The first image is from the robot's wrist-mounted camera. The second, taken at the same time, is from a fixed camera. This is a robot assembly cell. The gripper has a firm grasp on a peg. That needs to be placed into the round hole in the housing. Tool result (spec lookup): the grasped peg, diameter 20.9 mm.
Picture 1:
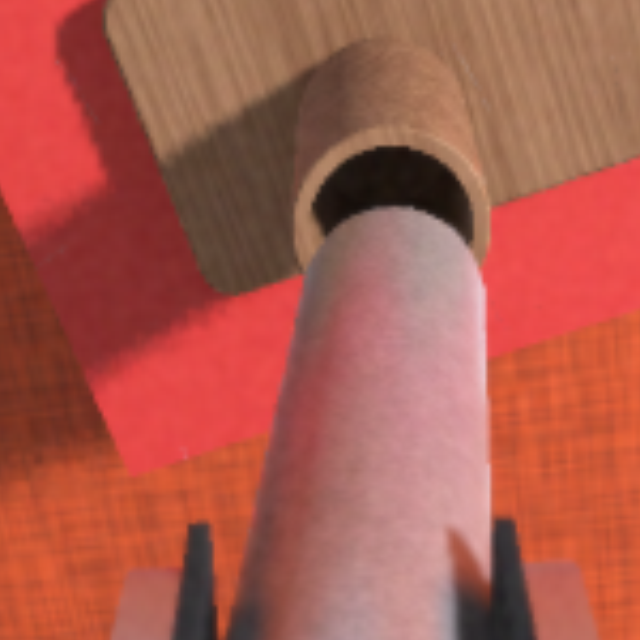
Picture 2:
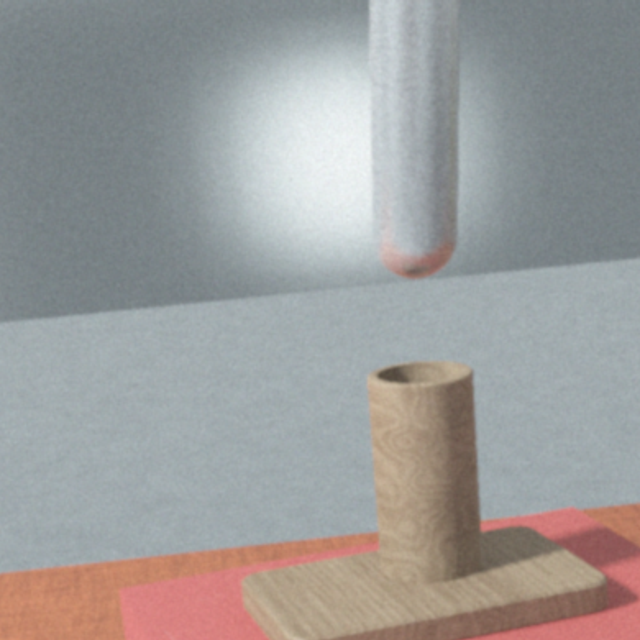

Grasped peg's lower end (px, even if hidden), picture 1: (395, 271)
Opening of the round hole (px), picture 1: (391, 229)
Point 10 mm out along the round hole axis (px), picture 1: (393, 254)
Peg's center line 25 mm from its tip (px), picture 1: (388, 350)
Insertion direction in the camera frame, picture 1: [0.00, -0.52, 0.86]
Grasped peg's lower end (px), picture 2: (414, 277)
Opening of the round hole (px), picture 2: (419, 372)
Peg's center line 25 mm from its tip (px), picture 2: (414, 173)
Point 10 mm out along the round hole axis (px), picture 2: (417, 333)
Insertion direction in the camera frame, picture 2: [0.09, 0.95, 0.30]
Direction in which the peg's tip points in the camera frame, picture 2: [0.03, 0.95, 0.30]
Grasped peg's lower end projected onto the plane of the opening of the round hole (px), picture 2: (420, 375)
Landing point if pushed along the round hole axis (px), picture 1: (390, 207)
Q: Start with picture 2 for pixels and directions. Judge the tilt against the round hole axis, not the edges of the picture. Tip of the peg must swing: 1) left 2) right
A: 2
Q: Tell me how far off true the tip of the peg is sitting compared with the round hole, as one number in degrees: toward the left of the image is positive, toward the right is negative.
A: 3°
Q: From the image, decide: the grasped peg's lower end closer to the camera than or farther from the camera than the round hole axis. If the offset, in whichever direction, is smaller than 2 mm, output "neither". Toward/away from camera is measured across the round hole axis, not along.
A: Closer
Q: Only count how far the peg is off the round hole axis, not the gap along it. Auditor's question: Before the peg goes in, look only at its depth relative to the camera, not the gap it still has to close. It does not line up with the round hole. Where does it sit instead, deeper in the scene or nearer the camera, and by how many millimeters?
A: Nearer the camera, 3 mm
